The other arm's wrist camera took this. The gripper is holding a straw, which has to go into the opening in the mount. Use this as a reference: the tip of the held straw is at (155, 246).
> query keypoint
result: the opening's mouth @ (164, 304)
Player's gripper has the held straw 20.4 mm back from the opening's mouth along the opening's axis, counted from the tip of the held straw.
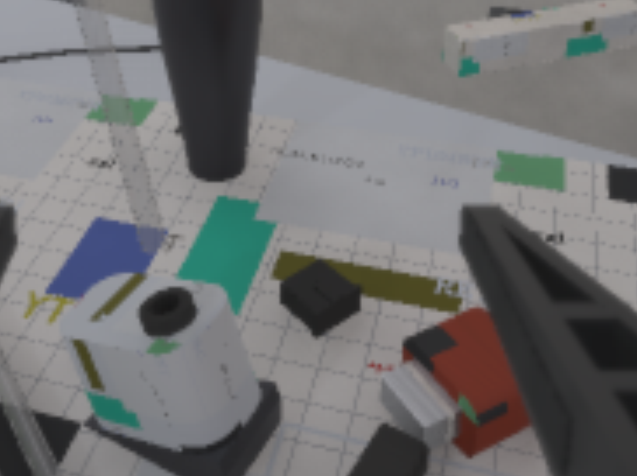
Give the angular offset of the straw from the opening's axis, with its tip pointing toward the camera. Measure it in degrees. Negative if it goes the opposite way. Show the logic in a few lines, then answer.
If it were straight, the straw would be seen about 62° from end-on
It's seen about 67° from end-on
Its rear end leans 67 - 62 = 5° away from the camera, so its tip points toward the camera
=> 5

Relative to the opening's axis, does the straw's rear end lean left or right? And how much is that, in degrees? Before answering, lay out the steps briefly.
Tip at (155, 246)
50 mm back along its center line: (108, 78)
If it were straight, that would be at (95, 87)
The difference has a component of 16.1 px right
At about 3.82 px/mm, that's 16.1 / 3.82 = 4.2 mm
Its rear end leans asin(4.2 / 50) = 5° that way, so its tip points left
=> Right, 5 degrees

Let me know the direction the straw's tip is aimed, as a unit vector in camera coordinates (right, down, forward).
[0.23, 0.95, 0.21]

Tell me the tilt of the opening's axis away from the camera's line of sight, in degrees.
58 degrees

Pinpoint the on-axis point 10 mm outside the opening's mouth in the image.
(153, 275)

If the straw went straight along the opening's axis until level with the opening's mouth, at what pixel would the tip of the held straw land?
(177, 306)

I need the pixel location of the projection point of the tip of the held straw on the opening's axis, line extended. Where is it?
(142, 245)
